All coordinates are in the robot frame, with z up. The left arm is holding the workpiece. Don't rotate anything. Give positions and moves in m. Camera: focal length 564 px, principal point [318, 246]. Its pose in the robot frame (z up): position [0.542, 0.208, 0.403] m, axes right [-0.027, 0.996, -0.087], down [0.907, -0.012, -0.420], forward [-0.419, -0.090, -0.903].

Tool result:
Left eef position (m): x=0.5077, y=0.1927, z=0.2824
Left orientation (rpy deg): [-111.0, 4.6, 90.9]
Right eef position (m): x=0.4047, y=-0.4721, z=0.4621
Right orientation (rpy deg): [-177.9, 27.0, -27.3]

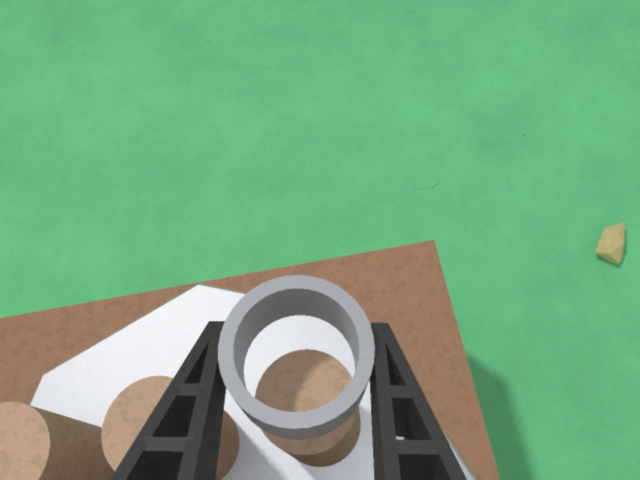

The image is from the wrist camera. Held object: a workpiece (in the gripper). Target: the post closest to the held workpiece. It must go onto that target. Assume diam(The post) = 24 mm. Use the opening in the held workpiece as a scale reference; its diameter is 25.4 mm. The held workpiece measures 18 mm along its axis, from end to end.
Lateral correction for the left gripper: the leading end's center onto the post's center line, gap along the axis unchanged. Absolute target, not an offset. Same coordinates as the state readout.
x=0.5141, y=0.1939, z=0.2824
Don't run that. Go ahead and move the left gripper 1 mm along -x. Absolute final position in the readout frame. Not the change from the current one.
x=0.5067, y=0.1927, z=0.2824
